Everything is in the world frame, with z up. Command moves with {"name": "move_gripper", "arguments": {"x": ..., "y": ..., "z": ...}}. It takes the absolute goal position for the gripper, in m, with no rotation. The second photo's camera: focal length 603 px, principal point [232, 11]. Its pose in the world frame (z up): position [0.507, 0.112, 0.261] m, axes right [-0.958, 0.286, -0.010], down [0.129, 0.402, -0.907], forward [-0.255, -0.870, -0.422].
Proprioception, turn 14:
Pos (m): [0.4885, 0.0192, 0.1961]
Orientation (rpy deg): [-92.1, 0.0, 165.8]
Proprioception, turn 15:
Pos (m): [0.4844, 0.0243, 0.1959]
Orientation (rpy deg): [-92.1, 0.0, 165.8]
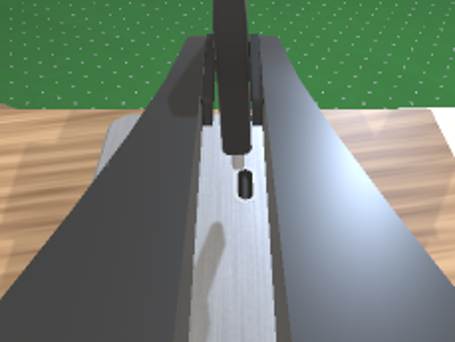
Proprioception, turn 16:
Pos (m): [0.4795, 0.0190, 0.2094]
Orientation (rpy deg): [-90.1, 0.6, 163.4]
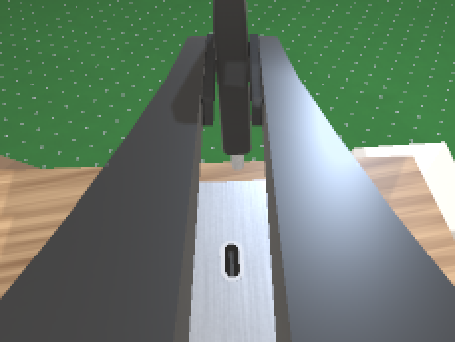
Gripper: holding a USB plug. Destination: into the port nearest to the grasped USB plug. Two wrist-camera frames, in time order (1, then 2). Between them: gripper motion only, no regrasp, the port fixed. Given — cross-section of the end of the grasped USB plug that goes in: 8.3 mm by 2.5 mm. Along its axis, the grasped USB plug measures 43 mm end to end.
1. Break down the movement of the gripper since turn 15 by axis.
[-0.0049, -0.0053, 0.0135]
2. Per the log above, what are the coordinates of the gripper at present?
[0.4795, 0.0190, 0.2094]
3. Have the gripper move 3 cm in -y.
{"name": "move_gripper", "arguments": {"x": 0.4795, "y": -0.0110, "z": 0.2094}}
